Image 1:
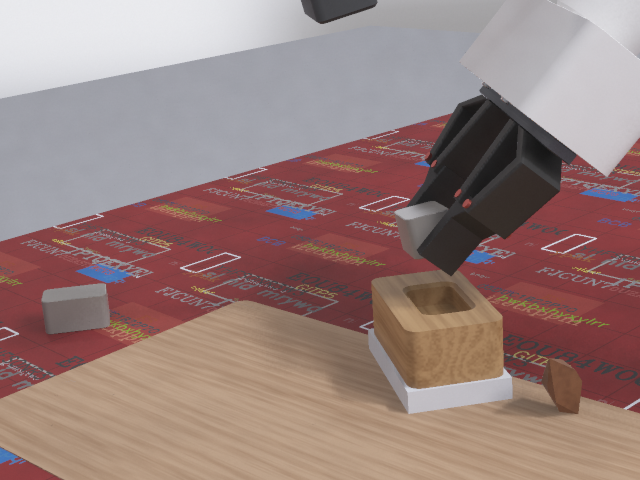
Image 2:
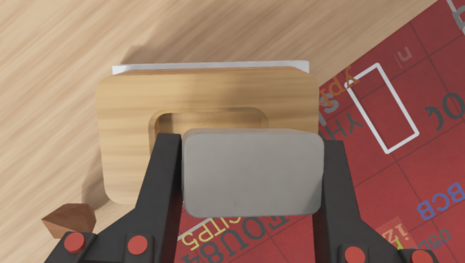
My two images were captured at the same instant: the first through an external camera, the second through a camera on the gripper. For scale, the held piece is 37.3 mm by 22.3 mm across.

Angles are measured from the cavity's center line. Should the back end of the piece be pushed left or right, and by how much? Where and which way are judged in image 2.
Left, 8°

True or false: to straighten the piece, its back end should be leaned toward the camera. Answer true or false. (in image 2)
false

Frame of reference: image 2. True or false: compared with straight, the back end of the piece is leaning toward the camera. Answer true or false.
true

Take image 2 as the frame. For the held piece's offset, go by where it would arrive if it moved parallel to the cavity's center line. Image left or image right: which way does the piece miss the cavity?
Image right

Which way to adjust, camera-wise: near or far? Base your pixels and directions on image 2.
Far.

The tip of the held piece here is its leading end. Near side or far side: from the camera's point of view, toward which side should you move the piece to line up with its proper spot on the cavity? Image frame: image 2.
Far side

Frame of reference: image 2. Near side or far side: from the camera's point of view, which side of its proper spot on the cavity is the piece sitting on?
Near side

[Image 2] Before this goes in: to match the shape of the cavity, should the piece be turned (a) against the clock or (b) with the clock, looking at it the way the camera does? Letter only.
a

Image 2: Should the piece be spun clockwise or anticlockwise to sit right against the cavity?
anticlockwise
